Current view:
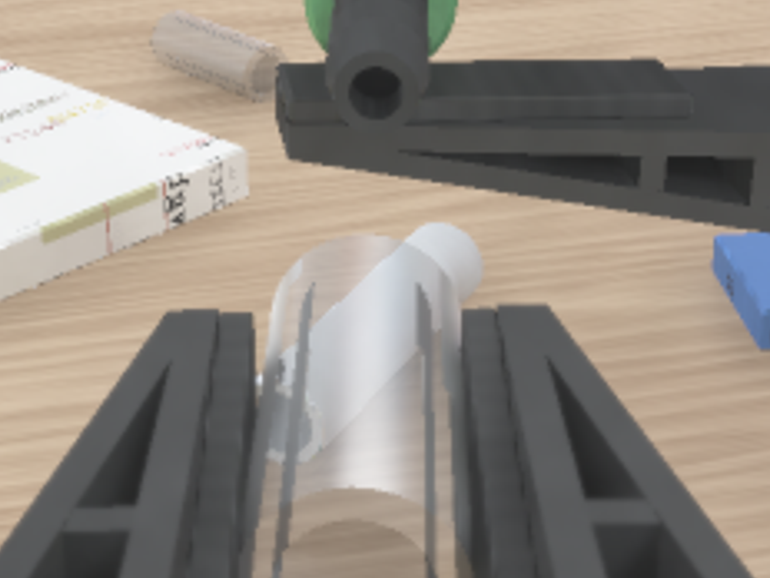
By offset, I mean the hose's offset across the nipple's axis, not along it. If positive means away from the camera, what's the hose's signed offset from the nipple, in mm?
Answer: +7 mm

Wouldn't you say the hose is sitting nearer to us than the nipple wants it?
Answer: No

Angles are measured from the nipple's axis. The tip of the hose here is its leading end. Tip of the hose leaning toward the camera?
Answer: Yes

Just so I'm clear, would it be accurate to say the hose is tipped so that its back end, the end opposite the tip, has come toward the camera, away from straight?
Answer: No
